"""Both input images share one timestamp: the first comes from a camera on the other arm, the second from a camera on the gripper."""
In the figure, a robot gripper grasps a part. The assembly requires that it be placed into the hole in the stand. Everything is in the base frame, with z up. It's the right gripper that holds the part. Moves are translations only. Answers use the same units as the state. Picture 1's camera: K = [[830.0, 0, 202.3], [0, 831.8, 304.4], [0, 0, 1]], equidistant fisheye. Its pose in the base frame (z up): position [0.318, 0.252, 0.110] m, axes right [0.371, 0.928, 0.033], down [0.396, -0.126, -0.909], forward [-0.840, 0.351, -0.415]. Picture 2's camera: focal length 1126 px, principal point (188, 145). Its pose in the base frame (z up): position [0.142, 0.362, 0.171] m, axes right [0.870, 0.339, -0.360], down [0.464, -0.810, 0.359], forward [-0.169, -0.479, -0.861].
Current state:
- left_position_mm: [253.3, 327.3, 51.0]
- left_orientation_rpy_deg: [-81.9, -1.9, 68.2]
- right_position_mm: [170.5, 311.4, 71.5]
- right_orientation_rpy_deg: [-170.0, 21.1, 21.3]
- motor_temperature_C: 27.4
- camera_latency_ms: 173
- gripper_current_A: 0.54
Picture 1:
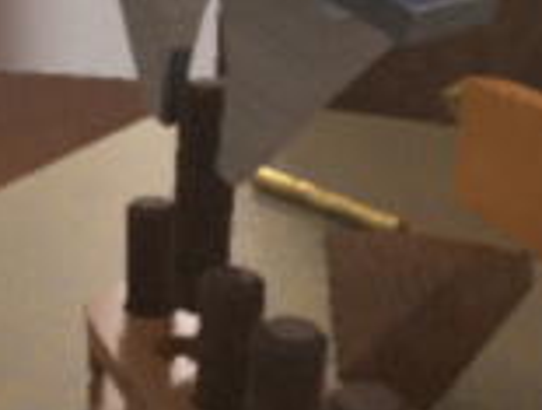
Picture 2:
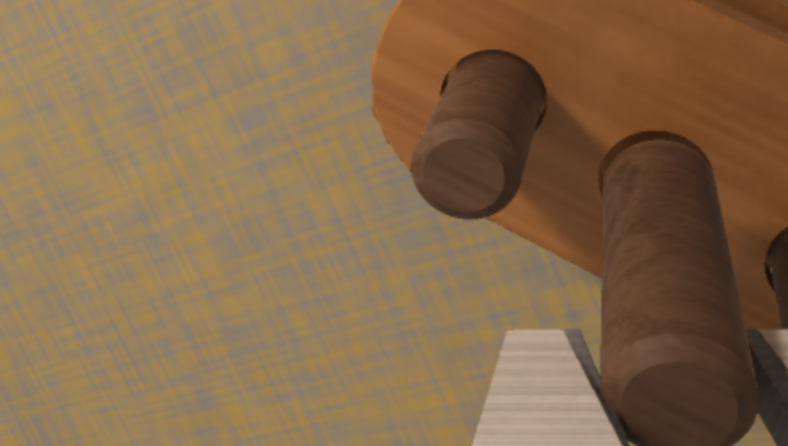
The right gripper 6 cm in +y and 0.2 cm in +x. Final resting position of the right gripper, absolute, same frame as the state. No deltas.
[172.5, 371.4, 71.5]
